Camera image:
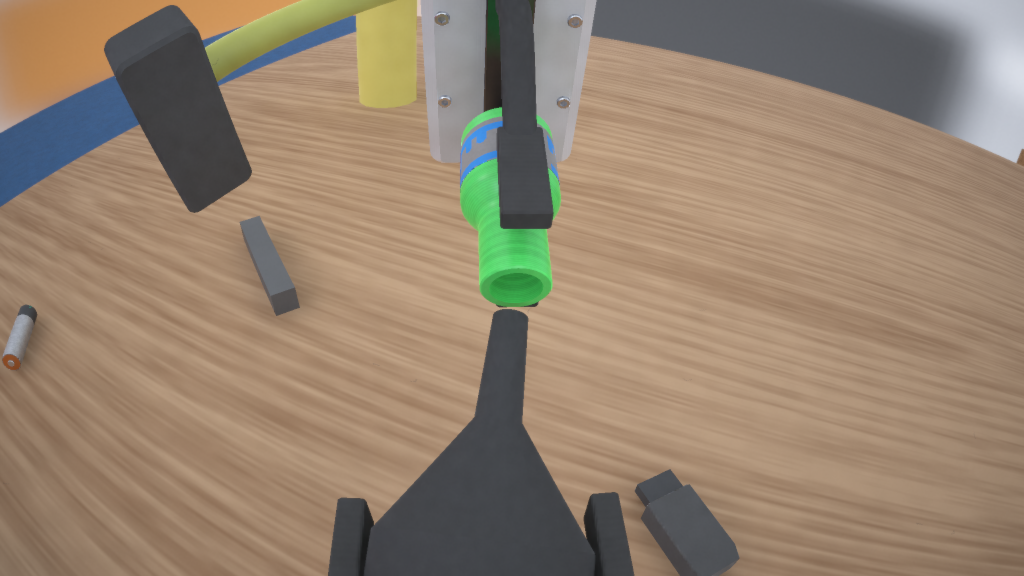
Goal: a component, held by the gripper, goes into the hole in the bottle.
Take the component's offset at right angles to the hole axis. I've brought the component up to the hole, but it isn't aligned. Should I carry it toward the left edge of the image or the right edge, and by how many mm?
The right edge, 1.6 mm
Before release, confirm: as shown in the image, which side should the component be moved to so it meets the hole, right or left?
Right
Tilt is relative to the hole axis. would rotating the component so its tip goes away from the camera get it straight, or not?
yes
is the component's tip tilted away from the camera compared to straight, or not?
no
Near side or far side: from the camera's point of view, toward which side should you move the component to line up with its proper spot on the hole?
Near side
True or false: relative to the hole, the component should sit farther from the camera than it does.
False
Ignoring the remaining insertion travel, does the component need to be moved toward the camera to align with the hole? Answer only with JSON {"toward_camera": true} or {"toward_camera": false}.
{"toward_camera": true}
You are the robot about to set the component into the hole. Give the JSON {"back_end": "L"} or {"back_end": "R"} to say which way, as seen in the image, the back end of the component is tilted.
{"back_end": "L"}
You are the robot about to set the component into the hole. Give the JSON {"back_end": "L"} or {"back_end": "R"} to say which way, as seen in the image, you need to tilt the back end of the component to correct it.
{"back_end": "R"}
